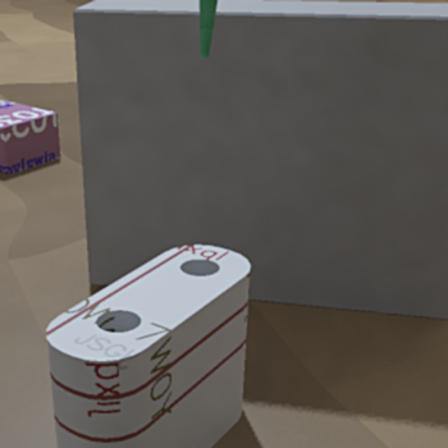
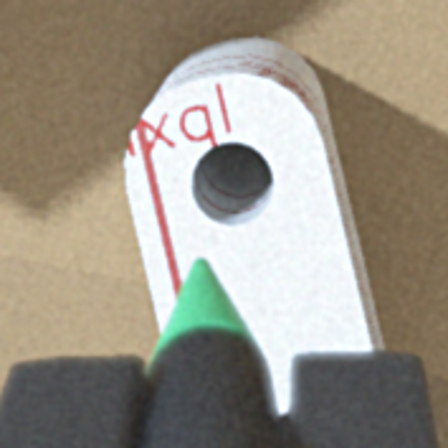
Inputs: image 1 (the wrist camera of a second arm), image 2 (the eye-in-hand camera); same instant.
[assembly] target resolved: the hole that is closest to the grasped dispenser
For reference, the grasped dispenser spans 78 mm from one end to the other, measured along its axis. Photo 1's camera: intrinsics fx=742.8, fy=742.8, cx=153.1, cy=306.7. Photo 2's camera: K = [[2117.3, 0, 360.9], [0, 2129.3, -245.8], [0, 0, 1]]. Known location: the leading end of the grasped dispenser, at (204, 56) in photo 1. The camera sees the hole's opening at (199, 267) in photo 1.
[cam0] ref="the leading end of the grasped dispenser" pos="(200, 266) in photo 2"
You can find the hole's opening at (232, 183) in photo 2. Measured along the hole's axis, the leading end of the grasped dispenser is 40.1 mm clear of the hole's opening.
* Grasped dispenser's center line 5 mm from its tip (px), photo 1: (206, 25)
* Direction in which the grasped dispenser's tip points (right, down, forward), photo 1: [-0.04, 0.84, 0.54]
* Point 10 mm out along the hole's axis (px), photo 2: (226, 202)
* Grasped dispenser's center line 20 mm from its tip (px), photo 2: (205, 329)
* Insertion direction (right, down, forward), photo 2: [-0.01, 0.04, 1.00]
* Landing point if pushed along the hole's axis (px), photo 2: (227, 179)
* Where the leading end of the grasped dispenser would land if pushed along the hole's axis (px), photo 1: (200, 266)
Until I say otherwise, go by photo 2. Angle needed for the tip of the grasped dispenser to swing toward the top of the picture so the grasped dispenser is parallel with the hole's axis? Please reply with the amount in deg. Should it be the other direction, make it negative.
0
